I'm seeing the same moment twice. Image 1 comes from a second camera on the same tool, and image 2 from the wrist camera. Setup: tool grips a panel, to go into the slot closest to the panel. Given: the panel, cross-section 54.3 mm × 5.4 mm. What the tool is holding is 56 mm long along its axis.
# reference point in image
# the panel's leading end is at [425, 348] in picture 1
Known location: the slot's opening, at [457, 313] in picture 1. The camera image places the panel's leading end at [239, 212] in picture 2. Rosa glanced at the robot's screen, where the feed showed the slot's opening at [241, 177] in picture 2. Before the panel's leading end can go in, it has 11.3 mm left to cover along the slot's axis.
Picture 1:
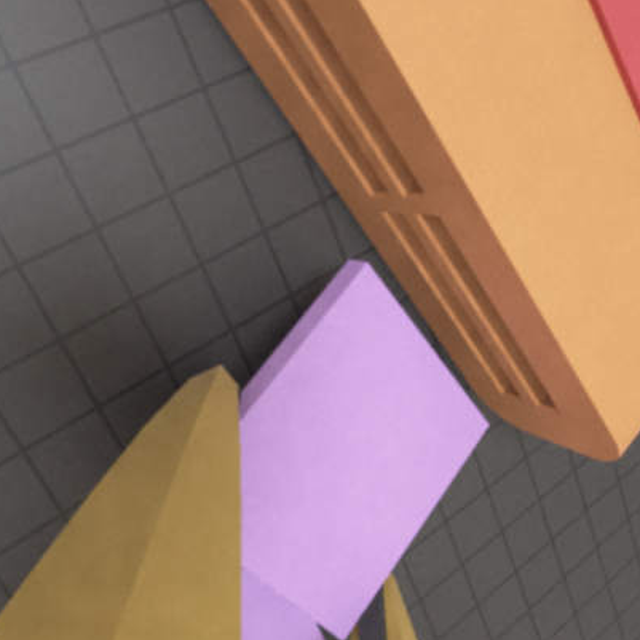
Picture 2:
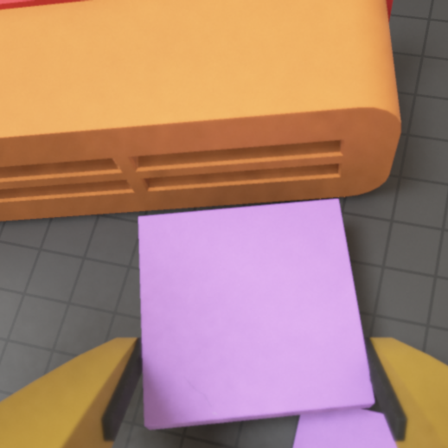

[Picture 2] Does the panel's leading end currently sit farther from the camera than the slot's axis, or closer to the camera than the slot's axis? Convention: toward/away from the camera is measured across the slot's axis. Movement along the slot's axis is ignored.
Closer
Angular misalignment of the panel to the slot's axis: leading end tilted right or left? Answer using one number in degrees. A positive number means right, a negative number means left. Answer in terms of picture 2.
-4
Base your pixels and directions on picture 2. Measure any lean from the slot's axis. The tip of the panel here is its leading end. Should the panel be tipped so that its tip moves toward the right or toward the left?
Its tip should move toward the right.
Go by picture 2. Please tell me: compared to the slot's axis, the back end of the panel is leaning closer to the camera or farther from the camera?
Closer
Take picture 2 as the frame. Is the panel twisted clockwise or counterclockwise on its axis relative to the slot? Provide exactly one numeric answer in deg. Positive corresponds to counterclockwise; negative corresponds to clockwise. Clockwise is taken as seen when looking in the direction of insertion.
-5
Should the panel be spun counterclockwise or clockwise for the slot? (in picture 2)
Counterclockwise
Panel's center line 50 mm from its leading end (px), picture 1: [278, 549]
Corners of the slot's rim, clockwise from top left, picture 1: [384, 214], [401, 215], [521, 399], [502, 393]
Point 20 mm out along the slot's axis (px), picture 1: [397, 379]
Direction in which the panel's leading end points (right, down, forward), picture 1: [0.60, -0.75, 0.28]
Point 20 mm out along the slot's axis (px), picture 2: [242, 243]
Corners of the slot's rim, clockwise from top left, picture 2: [143, 179], [339, 164], [338, 175], [148, 190]
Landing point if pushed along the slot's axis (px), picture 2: [238, 175]
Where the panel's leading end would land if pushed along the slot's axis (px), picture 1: [459, 311]
